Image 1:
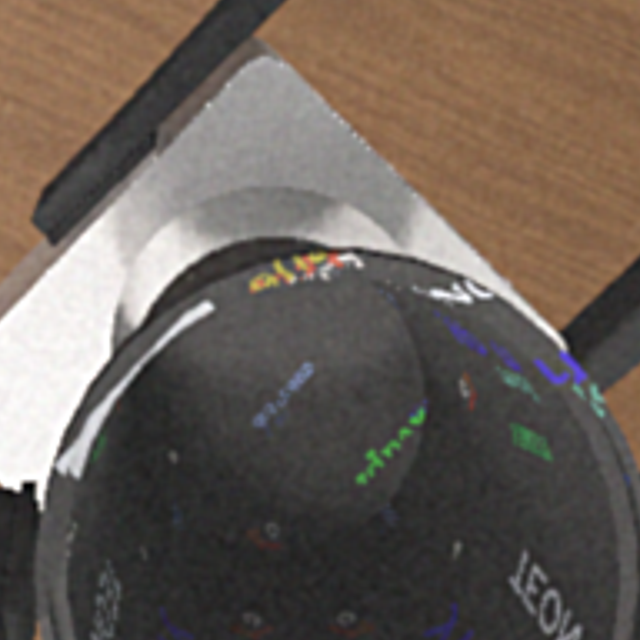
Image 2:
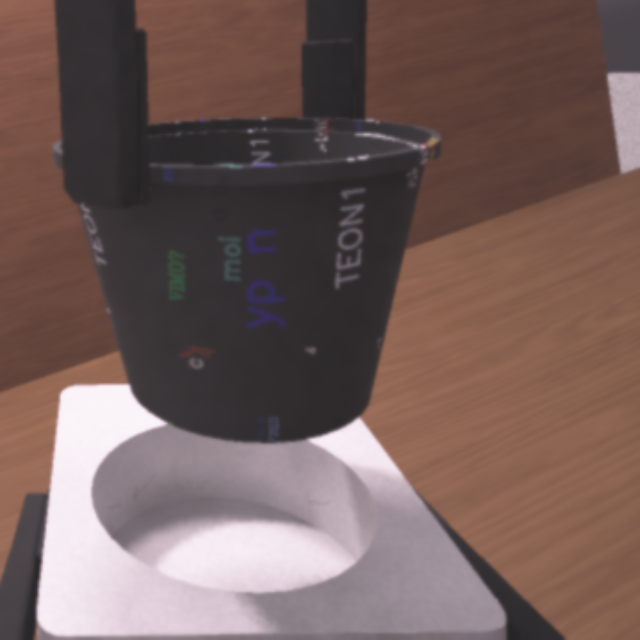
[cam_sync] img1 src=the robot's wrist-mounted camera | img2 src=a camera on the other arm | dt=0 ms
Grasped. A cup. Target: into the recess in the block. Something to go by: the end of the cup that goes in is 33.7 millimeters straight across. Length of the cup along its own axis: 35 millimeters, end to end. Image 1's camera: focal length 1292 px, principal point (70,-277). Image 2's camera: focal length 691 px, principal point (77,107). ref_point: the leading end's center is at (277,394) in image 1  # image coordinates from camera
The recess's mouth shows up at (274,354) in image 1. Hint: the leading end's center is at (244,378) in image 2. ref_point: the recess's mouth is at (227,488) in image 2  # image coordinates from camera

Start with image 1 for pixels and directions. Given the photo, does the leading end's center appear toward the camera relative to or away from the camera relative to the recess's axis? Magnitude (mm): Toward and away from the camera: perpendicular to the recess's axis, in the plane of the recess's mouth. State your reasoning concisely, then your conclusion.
Image 1: leading end at (277,394), recess at (274,354)
Image 2: leading end at (244,378), recess at (227,488)
Let g be the gap along the axis, d the offset away from image 1's camera, and s the offset to the right in image 1
s ≈ -1.0 mm
In image 1 it looks 3.8 mm out along the axis: 0.37 g + 0.93 d + 0.01 s = 3.8
In image 2 it looks 14.2 mm out along the axis: 0.85 g + 0.16 d - 0.5 s = 14.2
Solving: g = 16.6 mm, d = -2.5 mm
Answer: 2.5 mm toward
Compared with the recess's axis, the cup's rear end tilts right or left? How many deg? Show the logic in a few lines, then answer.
Leading end at (277,394)
30 mm back along its center line: (334,542)
If it were straight, that would be at (325,542)
The difference has a component of 8.8 px right
At about 11.59 px/mm, that's 8.8 / 11.59 = 0.8 mm
Its rear end leans asin(0.8 / 30) = 2° that way, so its leading end points left
Answer: 2° right
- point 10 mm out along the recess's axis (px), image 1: (286,389)
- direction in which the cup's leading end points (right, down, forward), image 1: [0.00, 0.09, 1.00]
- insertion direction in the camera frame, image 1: [0.02, 0.09, 1.00]
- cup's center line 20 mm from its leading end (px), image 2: (239,242)
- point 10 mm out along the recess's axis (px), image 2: (225,422)
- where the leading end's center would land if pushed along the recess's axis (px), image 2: (247,489)
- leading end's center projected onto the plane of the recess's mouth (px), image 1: (259,336)
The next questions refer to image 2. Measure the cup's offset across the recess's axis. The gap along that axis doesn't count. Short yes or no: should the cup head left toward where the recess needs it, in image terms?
Yes
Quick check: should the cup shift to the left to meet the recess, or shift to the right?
It should shift to the left.
